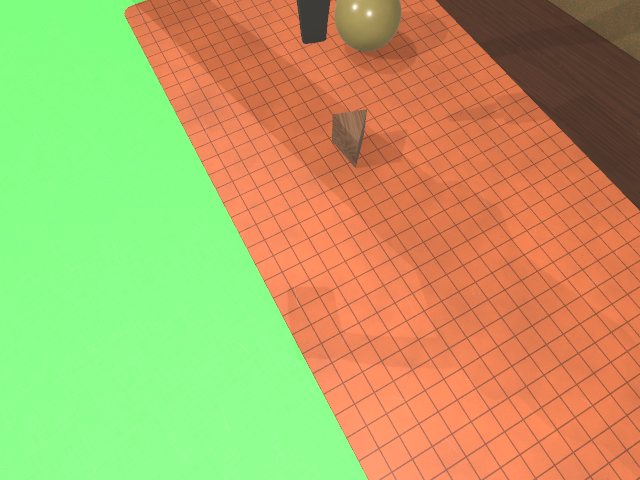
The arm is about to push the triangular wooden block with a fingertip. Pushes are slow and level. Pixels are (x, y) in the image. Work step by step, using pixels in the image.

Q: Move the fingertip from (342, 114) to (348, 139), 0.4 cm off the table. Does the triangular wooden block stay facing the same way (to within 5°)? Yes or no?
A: Center of mass: (351, 135)
The line of the push goes through the center of mass.
That leaves almost no lever to turn it.
Answer: Yes
